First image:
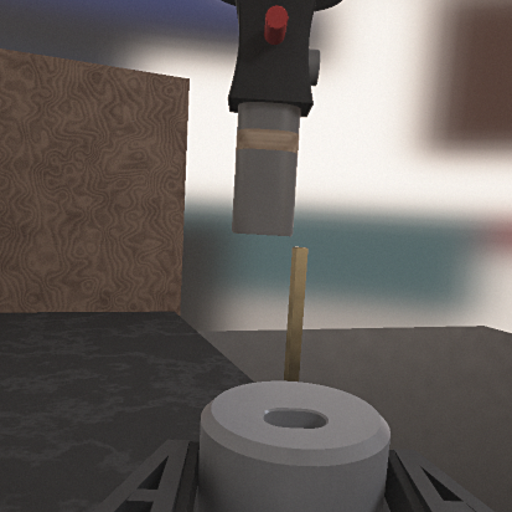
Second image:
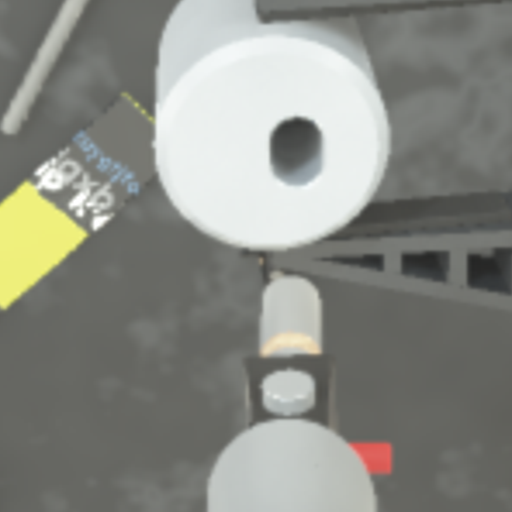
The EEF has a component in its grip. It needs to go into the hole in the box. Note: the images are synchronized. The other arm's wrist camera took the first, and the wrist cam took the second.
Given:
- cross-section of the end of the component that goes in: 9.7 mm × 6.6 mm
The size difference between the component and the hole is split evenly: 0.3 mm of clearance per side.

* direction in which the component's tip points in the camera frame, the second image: [0.06, -0.49, 0.87]
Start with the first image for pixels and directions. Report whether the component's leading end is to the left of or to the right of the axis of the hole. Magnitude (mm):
left, 7.1 mm
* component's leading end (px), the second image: (291, 310)
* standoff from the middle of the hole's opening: 28.7 mm
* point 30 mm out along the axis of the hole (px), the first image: (308, 230)
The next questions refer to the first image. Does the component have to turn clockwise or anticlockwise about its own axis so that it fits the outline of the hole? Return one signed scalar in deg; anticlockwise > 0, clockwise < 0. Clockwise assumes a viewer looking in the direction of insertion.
0
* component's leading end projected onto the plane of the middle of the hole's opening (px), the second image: (277, 200)
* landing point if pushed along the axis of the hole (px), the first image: (252, 408)
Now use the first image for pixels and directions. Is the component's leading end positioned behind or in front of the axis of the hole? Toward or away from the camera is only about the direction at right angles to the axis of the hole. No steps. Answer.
behind
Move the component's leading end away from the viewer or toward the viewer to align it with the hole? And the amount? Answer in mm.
toward, 2.4 mm
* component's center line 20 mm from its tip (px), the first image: (269, 104)
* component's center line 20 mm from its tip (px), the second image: (291, 408)
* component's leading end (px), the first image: (262, 234)
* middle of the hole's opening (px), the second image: (297, 153)
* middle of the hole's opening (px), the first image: (294, 417)
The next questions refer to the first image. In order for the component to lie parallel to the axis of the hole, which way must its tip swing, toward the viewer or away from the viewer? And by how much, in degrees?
away, 4°
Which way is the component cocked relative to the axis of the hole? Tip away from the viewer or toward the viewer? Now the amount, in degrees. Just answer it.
toward, 4°
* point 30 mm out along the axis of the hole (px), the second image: (315, 262)
